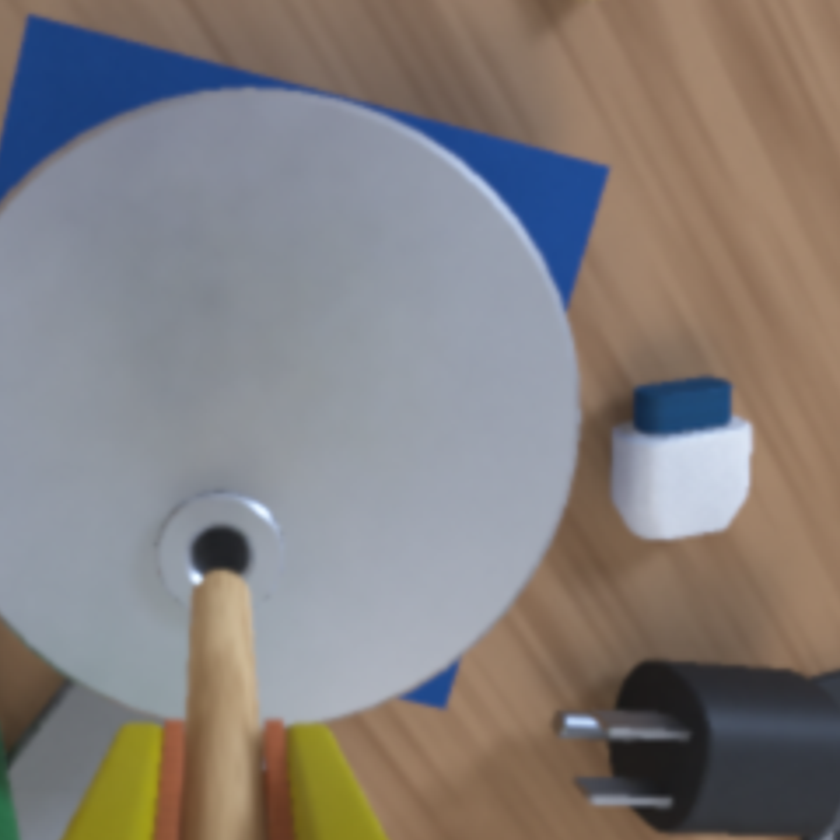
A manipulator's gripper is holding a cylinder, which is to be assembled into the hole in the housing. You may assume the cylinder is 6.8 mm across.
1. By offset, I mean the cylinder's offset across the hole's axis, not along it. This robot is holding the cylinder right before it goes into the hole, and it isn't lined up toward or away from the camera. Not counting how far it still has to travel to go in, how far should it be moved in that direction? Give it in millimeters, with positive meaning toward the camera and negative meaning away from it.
-1.3 mm

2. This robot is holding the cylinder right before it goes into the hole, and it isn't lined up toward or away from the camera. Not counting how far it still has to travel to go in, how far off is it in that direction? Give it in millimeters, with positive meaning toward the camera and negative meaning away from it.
+1.3 mm

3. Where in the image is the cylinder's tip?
(220, 597)

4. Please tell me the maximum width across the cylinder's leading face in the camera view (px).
59

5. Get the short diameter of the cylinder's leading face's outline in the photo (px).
56

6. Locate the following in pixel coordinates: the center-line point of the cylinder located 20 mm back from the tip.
(221, 671)

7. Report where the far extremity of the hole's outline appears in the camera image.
(219, 586)

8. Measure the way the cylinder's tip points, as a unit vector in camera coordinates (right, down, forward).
[-0.01, -0.17, 0.98]

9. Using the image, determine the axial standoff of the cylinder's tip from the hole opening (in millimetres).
17.9

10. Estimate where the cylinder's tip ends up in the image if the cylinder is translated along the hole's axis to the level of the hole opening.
(220, 547)
